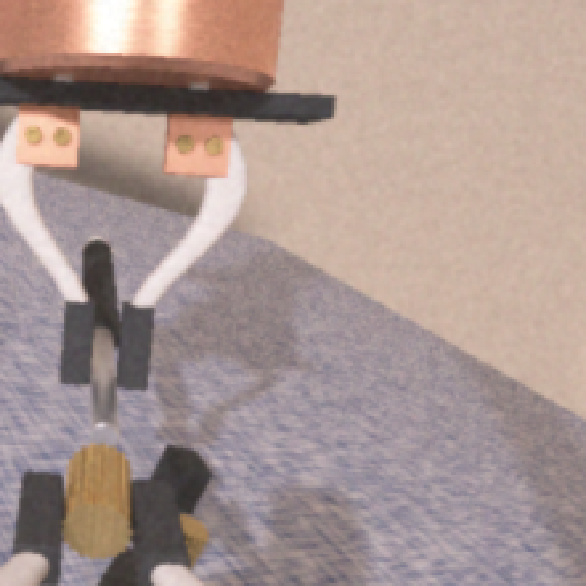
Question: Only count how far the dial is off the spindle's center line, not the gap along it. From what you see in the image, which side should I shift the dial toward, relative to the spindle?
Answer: The right
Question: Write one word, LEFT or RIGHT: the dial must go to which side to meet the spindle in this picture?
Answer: RIGHT
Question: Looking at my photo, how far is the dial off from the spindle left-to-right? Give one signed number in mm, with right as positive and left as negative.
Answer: -1.4 mm
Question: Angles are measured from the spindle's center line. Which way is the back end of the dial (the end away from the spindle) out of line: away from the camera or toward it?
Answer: Away from the camera
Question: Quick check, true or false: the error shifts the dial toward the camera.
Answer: True
